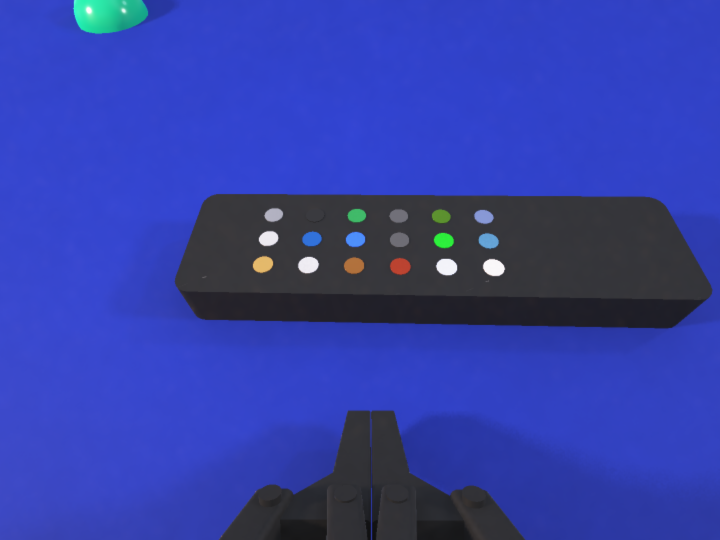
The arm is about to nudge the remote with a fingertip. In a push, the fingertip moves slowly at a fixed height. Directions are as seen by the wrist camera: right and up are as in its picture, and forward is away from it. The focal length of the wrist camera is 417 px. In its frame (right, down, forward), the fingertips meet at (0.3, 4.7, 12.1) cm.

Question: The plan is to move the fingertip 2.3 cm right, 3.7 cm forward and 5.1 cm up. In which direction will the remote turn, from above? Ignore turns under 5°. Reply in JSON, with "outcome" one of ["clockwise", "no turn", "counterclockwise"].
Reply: {"outcome": "no turn"}
